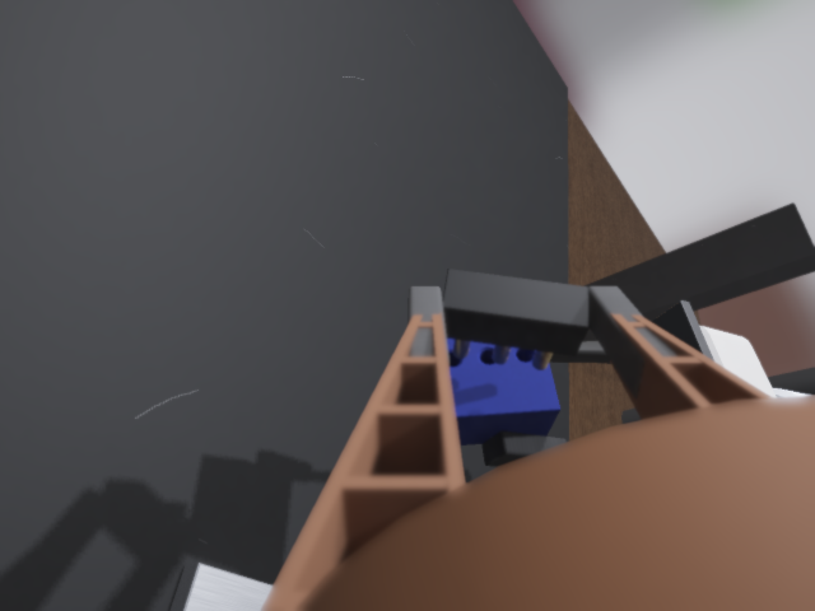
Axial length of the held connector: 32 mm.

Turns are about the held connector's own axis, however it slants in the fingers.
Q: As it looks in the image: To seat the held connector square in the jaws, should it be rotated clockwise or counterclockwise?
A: counterclockwise
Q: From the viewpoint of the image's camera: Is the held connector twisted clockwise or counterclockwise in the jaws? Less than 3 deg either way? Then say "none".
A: clockwise
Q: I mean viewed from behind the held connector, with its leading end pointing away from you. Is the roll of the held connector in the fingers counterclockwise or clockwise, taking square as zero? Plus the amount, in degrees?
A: clockwise, 9 deg
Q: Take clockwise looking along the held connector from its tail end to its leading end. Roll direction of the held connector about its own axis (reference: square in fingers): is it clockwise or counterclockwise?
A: clockwise
